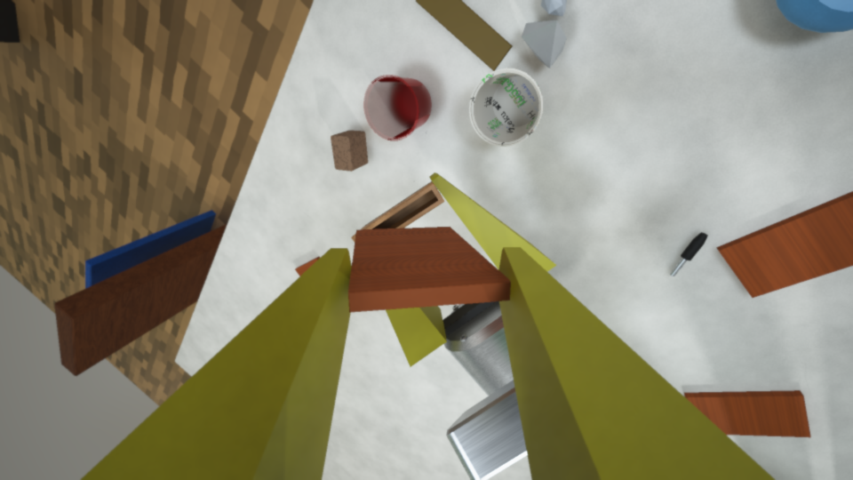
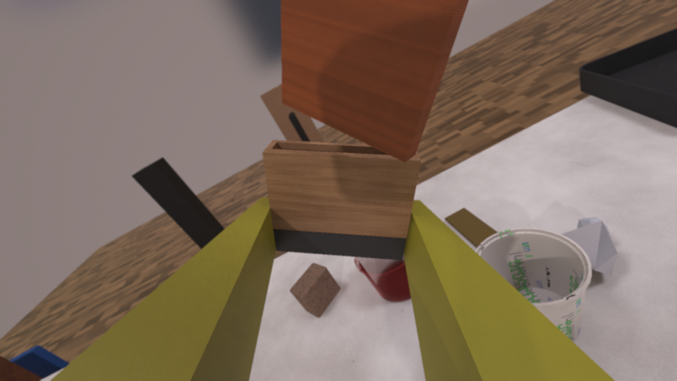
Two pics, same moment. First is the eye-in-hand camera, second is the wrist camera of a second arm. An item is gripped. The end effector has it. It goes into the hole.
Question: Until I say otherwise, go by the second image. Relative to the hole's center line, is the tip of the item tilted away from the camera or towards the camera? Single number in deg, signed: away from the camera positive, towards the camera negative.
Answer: 8
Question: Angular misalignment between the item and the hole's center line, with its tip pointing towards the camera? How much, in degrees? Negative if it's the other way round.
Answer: -8
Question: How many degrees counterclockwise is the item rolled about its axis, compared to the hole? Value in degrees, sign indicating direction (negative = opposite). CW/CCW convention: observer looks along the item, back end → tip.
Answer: -33
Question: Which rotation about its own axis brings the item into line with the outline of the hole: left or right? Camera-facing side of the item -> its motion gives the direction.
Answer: Right
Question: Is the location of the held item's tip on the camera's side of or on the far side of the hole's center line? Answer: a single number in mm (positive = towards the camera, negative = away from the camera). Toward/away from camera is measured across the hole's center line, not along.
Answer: 7.1
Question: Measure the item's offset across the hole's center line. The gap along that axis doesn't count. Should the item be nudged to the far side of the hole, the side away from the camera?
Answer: Yes
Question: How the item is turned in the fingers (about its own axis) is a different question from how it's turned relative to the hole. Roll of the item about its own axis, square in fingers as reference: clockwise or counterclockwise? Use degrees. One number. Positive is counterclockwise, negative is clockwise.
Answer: 0
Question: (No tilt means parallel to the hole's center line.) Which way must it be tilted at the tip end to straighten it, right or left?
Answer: right
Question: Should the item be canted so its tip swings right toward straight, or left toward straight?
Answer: Right
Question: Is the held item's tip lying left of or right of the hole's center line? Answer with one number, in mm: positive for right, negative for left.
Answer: 0.0
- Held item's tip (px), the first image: (404, 233)
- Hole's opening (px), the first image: (397, 219)
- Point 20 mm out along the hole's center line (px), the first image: (393, 225)
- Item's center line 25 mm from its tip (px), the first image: (410, 246)
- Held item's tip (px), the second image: (342, 127)
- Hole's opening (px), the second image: (341, 148)
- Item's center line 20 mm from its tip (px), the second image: (352, 56)
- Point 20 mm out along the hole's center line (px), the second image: (343, 88)
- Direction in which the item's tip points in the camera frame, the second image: [-0.13, 0.77, 0.63]
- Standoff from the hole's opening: 10.0 mm
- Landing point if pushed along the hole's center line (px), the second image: (341, 157)
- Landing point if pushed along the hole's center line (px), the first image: (405, 230)
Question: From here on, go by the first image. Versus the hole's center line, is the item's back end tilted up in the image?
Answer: No
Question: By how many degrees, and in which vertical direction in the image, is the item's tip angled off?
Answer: 3° up
